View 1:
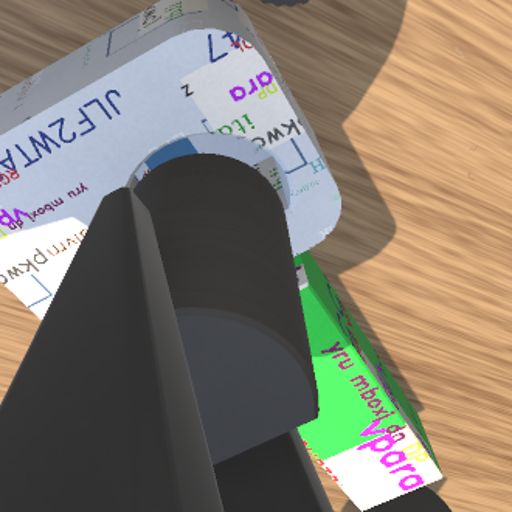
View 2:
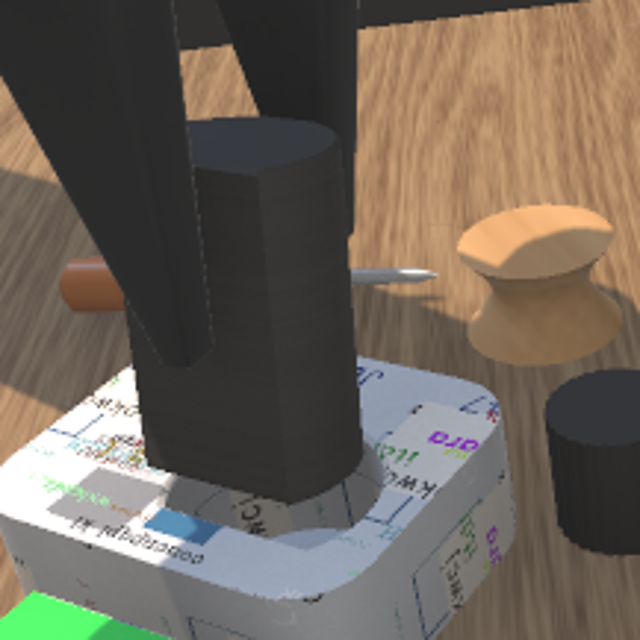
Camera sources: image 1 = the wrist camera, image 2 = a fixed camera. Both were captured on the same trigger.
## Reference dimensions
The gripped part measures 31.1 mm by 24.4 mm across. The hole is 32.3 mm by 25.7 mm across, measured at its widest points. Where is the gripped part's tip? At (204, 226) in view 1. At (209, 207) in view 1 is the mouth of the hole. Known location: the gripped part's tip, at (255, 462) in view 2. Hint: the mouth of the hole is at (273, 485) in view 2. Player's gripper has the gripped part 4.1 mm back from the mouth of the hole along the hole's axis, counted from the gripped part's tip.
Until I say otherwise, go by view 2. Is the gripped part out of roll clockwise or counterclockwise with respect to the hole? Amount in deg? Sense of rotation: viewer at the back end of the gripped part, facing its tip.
1° counterclockwise
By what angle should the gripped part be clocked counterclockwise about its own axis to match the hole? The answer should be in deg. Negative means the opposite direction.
-1
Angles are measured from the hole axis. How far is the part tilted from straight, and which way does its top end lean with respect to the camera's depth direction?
8 degrees, top end away from the camera
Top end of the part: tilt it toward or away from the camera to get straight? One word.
toward
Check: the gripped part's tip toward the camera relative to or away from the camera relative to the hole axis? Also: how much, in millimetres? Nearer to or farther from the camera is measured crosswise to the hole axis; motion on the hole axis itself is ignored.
1 mm away
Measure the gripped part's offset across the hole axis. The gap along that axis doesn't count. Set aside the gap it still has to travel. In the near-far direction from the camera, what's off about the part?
It's too far from the camera.
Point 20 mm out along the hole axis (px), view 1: (218, 277)
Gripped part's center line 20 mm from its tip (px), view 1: (201, 287)
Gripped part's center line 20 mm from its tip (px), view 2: (242, 334)
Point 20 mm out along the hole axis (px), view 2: (245, 370)
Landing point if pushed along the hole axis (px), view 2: (261, 485)
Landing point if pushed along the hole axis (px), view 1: (203, 213)
